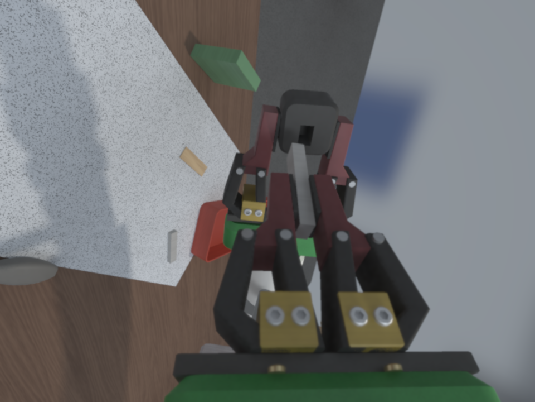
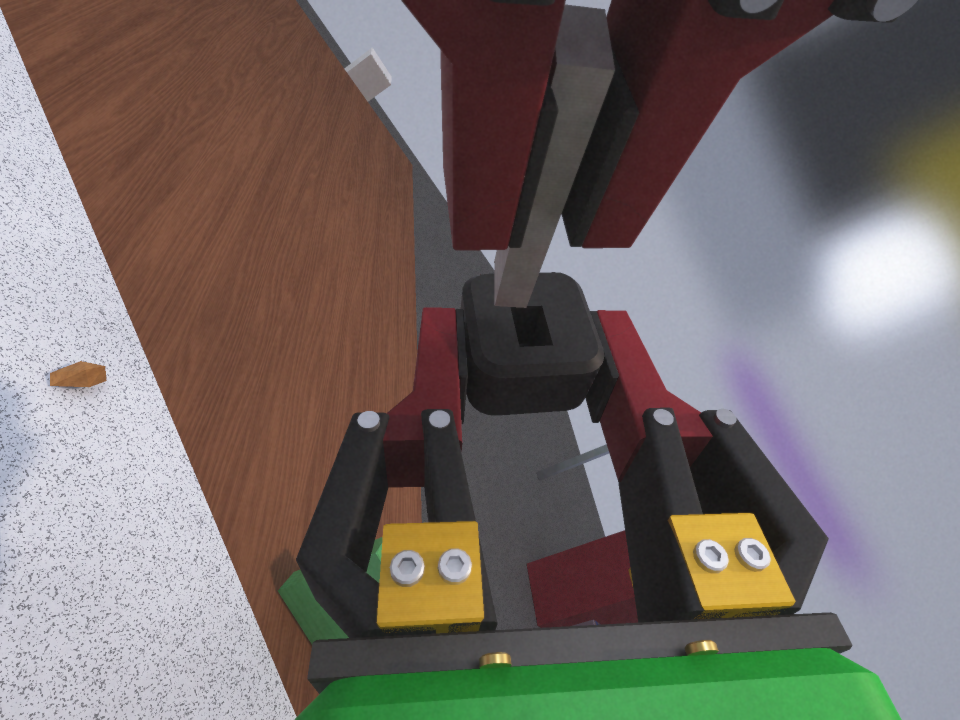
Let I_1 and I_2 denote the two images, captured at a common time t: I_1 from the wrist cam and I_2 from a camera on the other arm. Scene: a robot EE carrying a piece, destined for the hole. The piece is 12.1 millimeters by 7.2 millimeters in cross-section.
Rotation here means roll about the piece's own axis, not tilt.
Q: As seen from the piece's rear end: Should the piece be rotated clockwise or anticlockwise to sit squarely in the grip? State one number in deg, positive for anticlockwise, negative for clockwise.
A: 7
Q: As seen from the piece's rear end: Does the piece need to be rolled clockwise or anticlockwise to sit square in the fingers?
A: anticlockwise
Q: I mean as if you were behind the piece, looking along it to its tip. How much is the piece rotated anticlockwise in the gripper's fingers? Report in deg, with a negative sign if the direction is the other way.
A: -7
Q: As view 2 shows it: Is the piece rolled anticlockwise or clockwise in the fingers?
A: clockwise
